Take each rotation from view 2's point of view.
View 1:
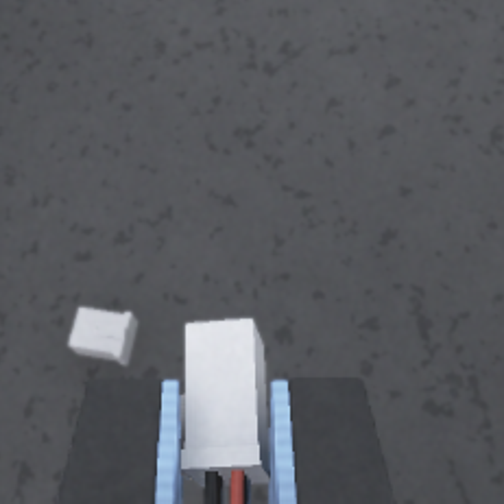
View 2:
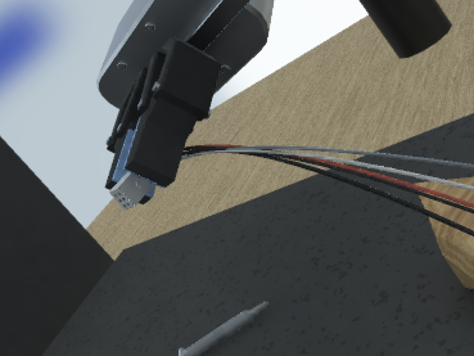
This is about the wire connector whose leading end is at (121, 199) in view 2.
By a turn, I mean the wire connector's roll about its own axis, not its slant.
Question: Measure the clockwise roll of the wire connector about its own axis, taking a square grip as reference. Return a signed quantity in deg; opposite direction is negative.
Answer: 8.9
